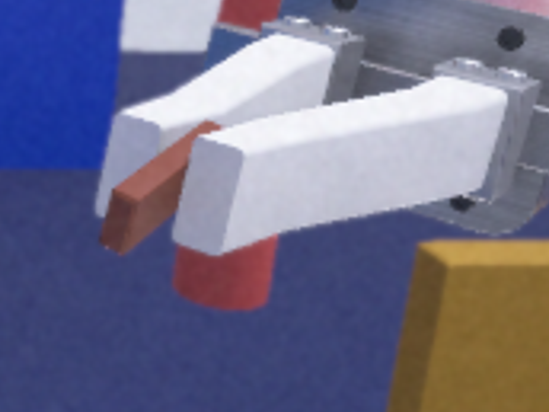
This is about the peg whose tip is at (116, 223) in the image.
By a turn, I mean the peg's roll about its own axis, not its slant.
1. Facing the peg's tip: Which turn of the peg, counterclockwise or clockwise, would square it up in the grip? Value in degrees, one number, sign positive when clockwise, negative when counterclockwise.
-7
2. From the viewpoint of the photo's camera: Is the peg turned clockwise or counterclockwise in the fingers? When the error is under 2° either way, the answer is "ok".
clockwise
